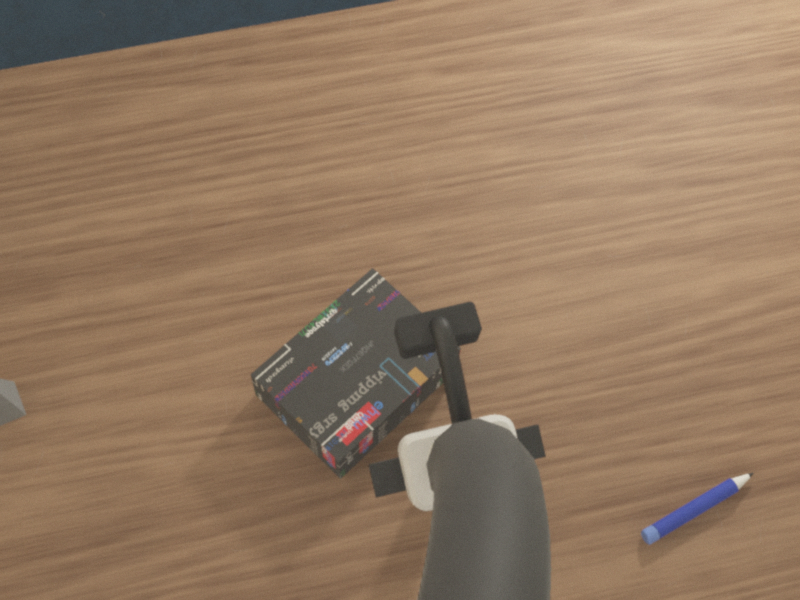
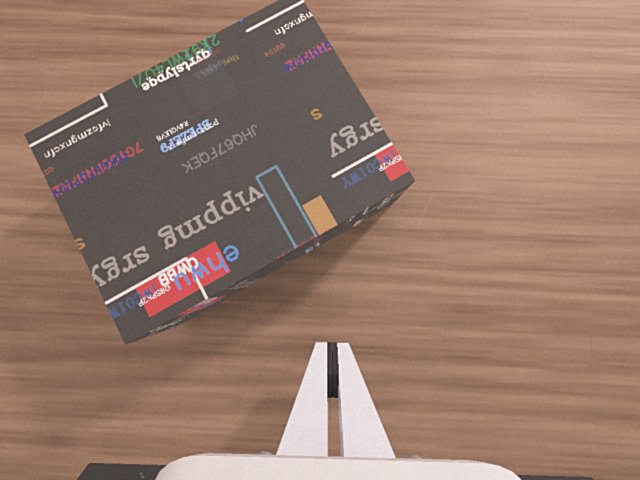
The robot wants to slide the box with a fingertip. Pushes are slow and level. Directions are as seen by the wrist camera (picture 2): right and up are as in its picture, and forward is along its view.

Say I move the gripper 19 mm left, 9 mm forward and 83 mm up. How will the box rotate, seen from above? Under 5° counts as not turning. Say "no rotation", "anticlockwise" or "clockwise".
anticlockwise

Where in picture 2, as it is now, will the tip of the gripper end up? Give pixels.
(290, 173)
